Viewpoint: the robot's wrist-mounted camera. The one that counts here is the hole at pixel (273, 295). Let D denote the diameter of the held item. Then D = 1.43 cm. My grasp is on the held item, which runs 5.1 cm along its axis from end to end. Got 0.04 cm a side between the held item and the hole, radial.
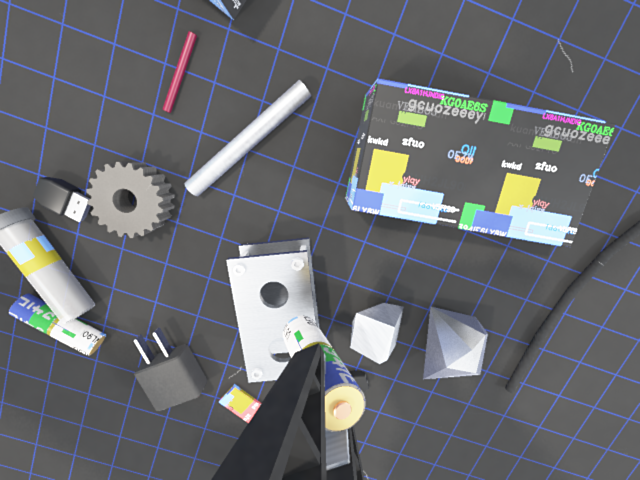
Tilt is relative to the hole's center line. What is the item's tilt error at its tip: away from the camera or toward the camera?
The tip is off by 8° away from the camera.

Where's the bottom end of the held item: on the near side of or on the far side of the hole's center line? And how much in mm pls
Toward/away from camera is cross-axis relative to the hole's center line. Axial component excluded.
3.7 mm to the near side

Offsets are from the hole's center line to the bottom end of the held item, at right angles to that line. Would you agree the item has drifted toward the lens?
Yes

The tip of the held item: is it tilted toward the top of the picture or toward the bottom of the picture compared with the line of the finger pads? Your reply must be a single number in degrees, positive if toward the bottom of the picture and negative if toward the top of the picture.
-2

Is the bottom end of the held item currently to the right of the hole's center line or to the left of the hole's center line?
Right

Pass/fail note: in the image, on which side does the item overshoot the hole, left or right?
Right

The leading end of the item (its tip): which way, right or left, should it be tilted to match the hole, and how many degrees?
Right, 15°

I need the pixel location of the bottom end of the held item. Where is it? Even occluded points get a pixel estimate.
(300, 332)

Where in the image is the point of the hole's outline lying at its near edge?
(276, 281)

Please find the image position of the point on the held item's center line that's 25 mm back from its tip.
(316, 362)

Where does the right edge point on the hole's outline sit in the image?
(288, 298)

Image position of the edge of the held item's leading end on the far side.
(297, 348)

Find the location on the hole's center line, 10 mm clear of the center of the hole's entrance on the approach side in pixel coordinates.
(271, 303)

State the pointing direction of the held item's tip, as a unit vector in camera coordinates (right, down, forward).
[-0.28, -0.16, 0.95]

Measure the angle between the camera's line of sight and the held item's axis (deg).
27

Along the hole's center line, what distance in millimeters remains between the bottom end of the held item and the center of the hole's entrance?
37.7 mm

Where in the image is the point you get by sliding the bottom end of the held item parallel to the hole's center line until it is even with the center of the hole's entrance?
(304, 294)

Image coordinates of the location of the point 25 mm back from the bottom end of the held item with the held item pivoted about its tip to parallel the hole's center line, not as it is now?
(295, 369)
